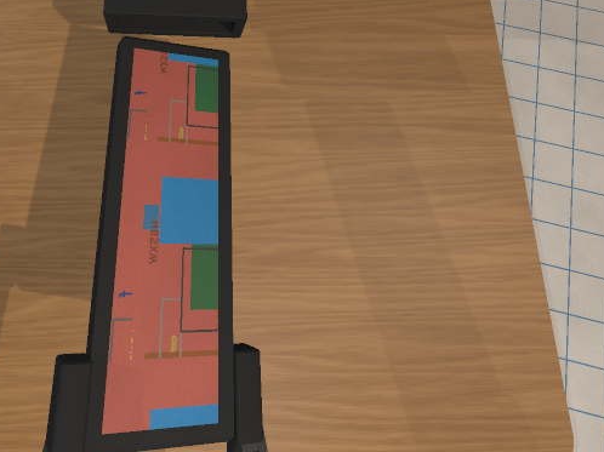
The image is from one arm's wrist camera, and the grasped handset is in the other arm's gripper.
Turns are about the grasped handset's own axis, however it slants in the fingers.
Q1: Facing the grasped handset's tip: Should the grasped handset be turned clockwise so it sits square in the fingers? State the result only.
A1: No
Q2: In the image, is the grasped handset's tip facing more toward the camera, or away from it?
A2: Away
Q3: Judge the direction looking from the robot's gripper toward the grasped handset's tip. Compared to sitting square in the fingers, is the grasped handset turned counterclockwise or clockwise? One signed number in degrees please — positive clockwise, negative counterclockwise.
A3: -4.0
